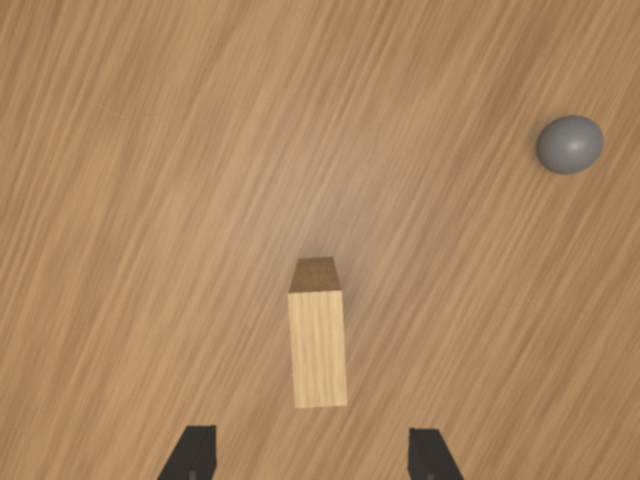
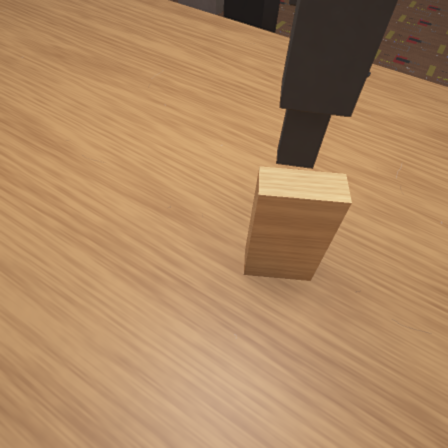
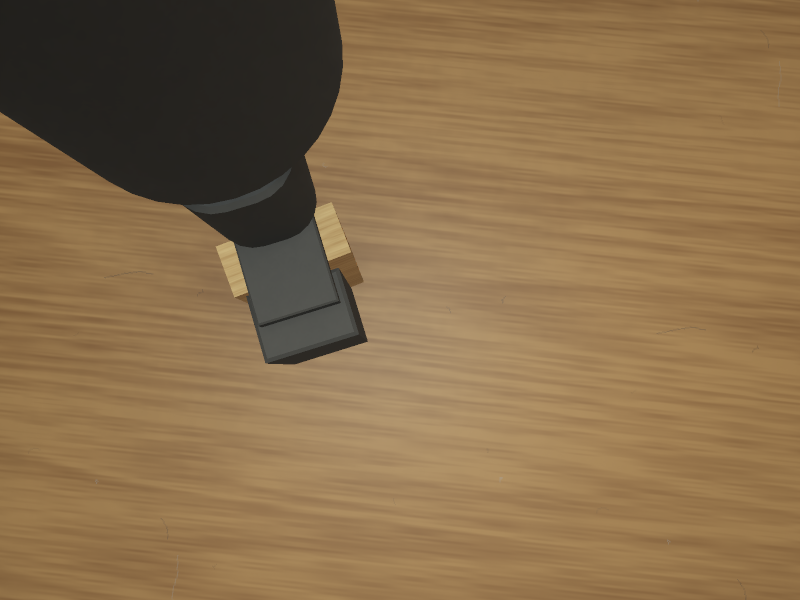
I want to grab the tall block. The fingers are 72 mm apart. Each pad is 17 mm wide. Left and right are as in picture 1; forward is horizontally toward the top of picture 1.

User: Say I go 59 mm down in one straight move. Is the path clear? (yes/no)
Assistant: yes
